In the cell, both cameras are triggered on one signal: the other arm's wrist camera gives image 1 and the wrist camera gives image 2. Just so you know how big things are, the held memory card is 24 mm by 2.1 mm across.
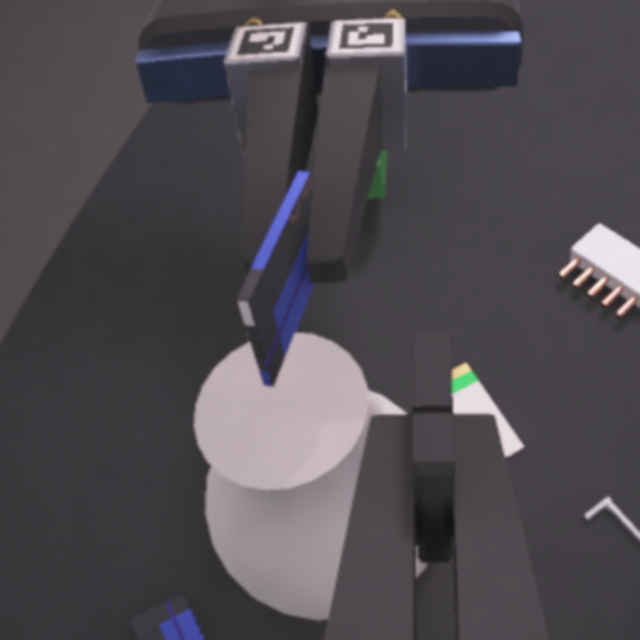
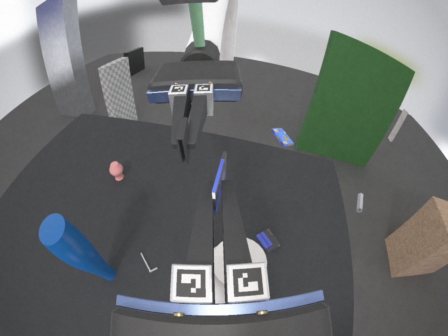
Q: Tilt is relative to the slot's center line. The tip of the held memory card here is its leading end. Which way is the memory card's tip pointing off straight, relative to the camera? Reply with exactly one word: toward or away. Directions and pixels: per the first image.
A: away
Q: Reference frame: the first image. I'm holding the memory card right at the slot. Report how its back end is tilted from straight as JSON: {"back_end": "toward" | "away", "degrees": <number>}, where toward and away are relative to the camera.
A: {"back_end": "toward", "degrees": 6}
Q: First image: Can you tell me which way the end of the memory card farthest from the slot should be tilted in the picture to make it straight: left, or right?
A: Left
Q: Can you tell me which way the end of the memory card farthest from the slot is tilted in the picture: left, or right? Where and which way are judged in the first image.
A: Right
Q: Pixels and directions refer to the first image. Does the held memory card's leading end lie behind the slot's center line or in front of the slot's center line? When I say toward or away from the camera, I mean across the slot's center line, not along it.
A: Behind
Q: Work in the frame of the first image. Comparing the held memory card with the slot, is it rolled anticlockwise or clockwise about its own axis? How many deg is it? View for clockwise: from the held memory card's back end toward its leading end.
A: 0°
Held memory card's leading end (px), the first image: (256, 346)
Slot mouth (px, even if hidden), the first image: (432, 390)
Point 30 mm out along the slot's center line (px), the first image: (431, 263)
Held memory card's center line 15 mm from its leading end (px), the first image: (283, 282)
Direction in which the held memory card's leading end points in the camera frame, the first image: [-0.18, 0.79, -0.59]
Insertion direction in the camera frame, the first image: [0.03, 0.75, -0.66]
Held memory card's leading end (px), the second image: (224, 163)
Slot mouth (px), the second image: (182, 152)
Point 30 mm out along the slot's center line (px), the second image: (177, 188)
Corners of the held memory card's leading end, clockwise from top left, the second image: (223, 150), (226, 151), (225, 175), (222, 174)
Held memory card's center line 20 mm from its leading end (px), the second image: (218, 187)
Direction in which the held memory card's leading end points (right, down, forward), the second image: [0.19, -0.73, 0.65]
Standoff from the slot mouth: 10.1 mm
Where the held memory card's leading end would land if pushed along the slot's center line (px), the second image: (224, 152)
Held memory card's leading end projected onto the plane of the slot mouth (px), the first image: (247, 393)
